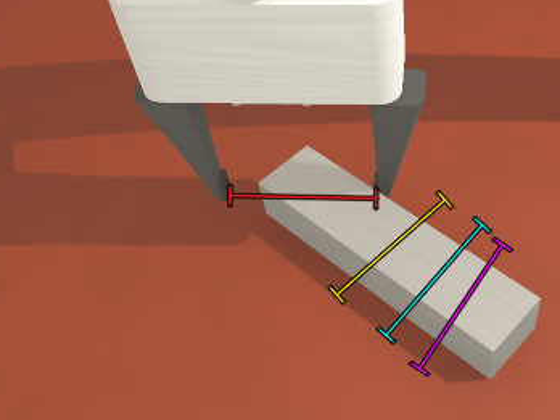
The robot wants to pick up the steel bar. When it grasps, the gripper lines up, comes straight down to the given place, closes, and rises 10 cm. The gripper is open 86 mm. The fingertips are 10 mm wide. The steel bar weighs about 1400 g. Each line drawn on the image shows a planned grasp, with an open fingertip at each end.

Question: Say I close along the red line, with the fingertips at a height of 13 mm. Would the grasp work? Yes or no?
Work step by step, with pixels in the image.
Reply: Open fingertips: (230, 195) and (376, 198)
Way in: clear.
The fingers overlap it by 15 mm from their tips.
They meet a corner or a slope.
That's too steep for friction to hold.
Answer: No
